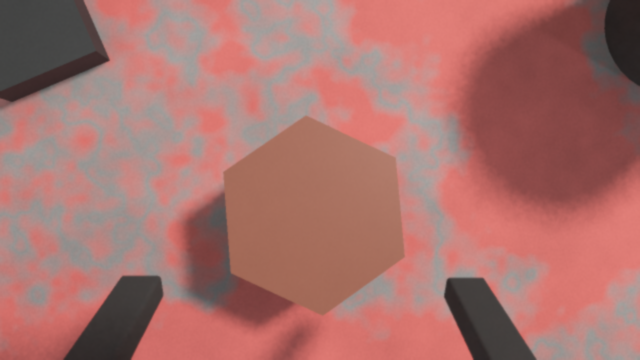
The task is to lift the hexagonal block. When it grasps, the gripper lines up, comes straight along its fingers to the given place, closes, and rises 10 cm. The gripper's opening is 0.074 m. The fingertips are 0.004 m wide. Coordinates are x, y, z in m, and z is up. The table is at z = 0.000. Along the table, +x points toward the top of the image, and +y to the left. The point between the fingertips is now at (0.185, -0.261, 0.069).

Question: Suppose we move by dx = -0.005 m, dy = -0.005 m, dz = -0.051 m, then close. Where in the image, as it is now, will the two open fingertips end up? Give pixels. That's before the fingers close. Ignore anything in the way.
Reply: (223, 270) and (413, 271)

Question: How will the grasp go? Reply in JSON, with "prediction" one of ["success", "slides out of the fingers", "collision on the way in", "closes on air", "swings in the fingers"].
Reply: {"prediction": "slides out of the fingers"}
